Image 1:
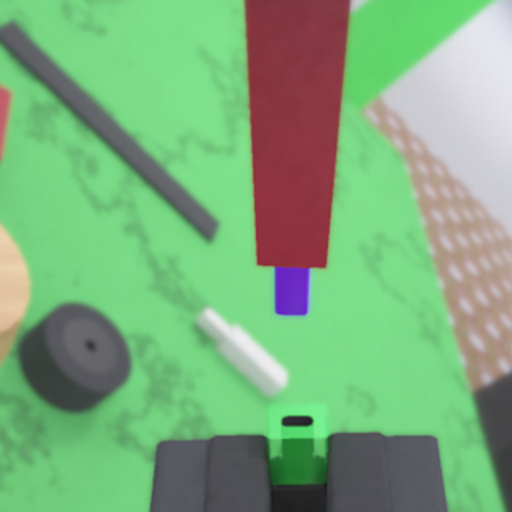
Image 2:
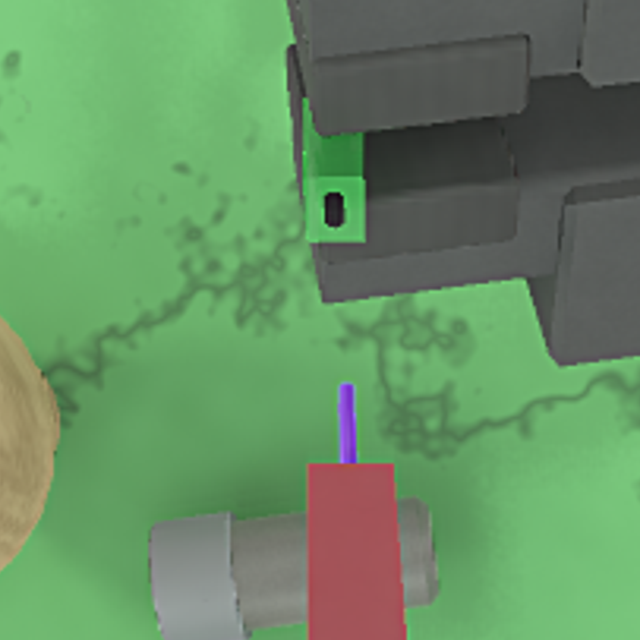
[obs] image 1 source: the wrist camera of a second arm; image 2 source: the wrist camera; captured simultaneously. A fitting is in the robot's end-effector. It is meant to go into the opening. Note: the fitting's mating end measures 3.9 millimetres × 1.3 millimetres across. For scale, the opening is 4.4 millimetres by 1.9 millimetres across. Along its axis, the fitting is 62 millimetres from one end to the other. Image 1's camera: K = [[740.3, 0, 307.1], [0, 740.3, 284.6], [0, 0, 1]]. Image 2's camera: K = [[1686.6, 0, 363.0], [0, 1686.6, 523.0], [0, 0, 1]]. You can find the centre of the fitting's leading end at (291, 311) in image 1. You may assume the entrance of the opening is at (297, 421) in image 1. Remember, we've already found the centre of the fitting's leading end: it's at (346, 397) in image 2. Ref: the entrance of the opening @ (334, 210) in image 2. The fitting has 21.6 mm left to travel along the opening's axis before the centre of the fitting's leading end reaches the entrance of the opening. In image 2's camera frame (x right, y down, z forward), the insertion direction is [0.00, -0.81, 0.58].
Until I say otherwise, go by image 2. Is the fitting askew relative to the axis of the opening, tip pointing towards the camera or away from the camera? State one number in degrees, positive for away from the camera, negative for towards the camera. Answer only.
1.8
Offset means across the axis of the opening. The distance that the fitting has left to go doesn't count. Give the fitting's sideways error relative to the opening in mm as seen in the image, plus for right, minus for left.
+1 mm
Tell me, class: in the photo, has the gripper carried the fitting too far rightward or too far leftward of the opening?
It has carried it too far rightward.
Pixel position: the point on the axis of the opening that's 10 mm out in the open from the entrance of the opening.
(333, 291)
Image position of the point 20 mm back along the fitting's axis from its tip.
(353, 595)
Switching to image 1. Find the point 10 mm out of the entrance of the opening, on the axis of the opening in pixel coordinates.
(296, 371)
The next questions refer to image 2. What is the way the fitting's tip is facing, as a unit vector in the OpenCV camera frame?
[-0.03, -0.79, 0.61]
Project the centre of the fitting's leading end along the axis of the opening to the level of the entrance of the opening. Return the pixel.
(346, 213)
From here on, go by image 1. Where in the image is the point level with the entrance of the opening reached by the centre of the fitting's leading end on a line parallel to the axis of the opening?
(293, 428)
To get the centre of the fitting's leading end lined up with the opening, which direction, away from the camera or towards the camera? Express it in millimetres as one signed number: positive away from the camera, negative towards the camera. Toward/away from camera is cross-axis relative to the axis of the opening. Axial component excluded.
1
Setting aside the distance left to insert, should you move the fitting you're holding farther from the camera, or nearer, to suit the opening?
Farther
